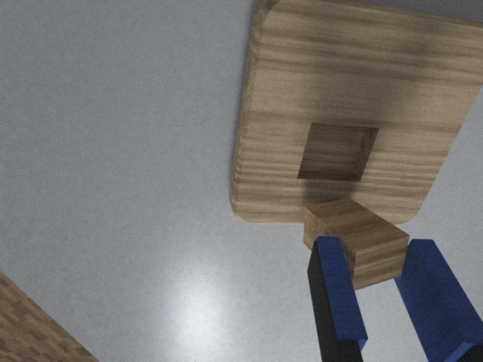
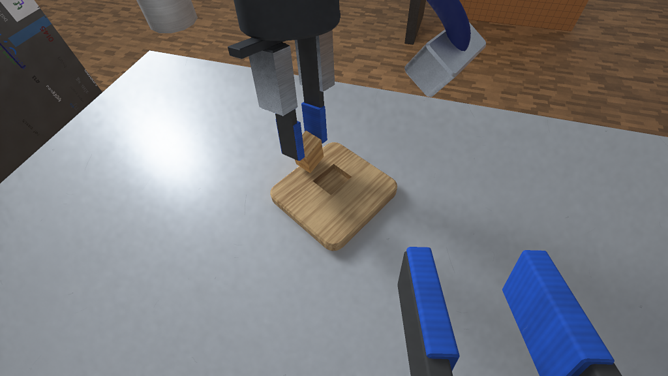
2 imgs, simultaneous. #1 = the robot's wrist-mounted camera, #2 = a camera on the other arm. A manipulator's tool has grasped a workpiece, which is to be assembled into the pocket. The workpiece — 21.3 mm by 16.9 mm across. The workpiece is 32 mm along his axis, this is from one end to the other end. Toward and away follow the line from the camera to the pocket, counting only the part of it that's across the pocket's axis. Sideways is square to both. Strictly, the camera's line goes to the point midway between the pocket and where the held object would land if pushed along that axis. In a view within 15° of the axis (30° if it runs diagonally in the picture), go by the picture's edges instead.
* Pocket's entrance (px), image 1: [337, 153]
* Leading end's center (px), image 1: [325, 219]
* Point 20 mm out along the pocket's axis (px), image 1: [362, 179]
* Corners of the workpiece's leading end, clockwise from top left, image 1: [304, 206], [349, 197], [345, 231], [302, 242]
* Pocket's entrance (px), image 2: [332, 178]
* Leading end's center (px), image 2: [310, 160]
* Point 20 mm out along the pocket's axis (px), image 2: [331, 165]
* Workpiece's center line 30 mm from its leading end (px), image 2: [306, 144]
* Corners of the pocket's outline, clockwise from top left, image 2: [312, 181], [333, 163], [351, 176], [330, 195]
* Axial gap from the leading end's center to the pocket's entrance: 5.3 mm
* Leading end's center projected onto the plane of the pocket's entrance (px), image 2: [310, 164]
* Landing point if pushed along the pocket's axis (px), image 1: [321, 212]
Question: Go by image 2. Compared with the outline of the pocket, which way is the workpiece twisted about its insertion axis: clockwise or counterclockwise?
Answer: It's twisted counterclockwise.
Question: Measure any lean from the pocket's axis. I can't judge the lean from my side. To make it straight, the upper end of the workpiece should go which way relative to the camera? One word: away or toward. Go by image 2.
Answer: away
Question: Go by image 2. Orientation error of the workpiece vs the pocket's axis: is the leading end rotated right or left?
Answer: Right
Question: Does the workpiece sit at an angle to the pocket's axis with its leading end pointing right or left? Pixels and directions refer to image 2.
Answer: Right
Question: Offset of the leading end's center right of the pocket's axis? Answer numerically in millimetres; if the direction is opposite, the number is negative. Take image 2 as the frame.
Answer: -18.6
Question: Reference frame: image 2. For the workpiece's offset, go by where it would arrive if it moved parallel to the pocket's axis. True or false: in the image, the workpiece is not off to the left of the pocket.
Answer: False
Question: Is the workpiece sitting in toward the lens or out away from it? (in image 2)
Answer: out
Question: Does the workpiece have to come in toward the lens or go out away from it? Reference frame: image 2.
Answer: in
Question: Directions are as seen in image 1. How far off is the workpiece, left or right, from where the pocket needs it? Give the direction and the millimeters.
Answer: 19.7 mm left
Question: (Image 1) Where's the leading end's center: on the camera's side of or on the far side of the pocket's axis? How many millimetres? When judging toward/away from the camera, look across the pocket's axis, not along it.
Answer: Far side, 20.0 mm
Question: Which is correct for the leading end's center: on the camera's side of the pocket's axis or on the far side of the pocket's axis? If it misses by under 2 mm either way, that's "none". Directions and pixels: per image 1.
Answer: Far side
